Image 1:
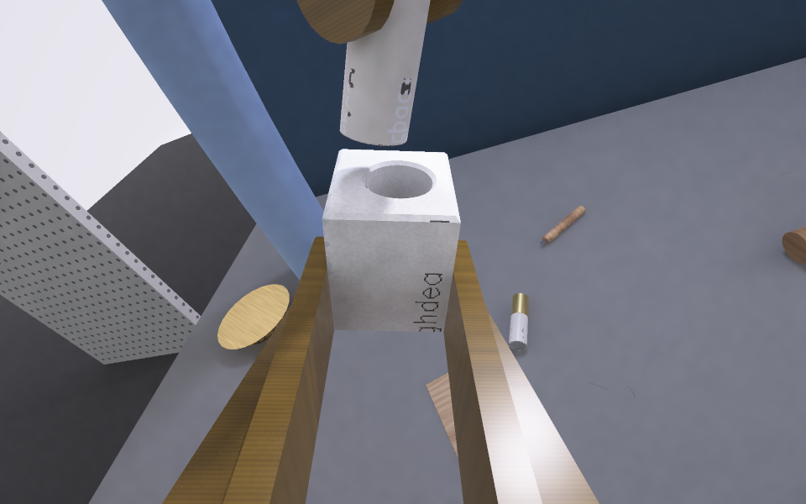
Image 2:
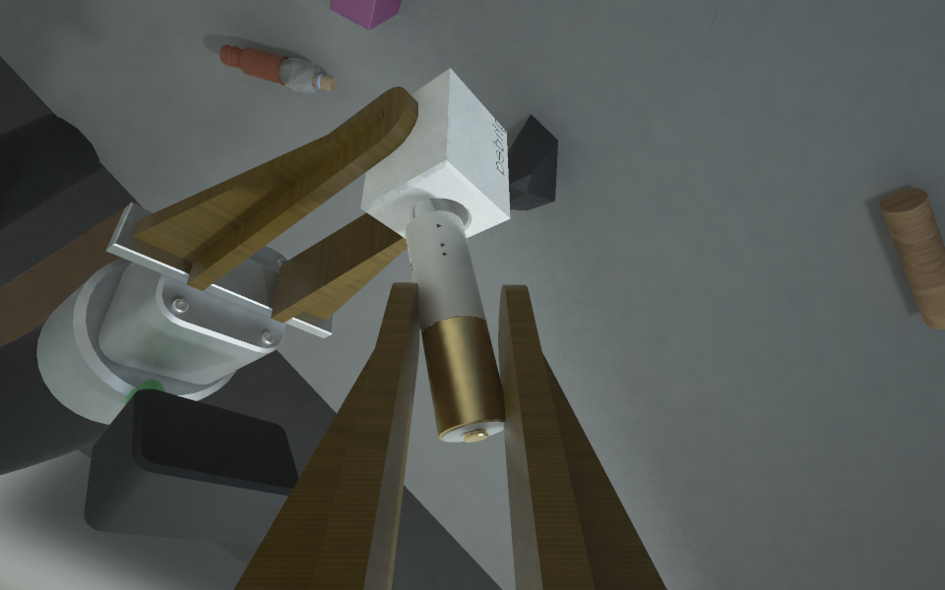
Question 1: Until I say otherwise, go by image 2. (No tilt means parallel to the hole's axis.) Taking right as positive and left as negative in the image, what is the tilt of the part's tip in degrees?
-12°
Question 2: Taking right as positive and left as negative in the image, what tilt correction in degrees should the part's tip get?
12°
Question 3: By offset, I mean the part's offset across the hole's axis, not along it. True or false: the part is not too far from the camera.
True
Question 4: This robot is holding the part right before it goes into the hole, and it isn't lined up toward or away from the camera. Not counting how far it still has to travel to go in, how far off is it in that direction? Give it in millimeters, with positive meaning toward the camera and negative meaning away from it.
+6 mm
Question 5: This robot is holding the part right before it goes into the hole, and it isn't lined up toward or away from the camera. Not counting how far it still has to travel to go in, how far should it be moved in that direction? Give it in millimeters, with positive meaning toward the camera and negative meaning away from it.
-6 mm
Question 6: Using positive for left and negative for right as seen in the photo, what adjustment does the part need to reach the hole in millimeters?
-2 mm
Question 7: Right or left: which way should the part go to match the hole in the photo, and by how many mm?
Right, 2 mm
